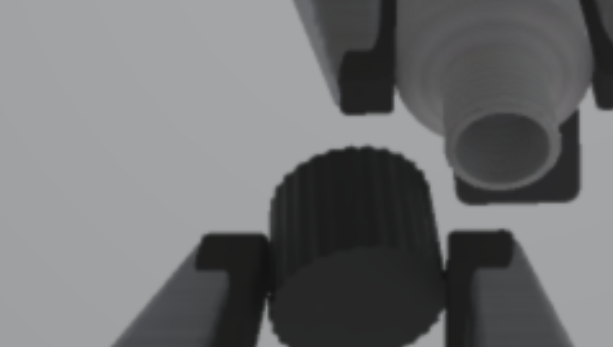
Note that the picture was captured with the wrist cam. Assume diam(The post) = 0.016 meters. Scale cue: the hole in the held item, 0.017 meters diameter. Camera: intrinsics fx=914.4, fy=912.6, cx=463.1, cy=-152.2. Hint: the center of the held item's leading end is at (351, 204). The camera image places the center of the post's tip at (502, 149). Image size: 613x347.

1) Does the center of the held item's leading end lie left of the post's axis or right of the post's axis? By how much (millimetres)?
20.2 mm left

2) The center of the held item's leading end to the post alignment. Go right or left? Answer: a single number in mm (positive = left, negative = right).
-20.2

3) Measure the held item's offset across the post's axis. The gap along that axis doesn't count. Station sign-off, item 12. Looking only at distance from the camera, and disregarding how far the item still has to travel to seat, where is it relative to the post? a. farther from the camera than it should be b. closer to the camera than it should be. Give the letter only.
a

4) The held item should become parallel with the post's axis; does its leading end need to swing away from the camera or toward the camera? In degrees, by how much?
2 degrees away

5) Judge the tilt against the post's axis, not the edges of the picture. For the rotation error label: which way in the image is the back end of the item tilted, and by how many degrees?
Right, 8°
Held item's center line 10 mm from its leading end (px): (356, 271)
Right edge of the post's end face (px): (560, 147)
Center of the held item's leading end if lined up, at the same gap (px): (507, 193)
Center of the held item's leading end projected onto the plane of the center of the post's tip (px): (354, 158)
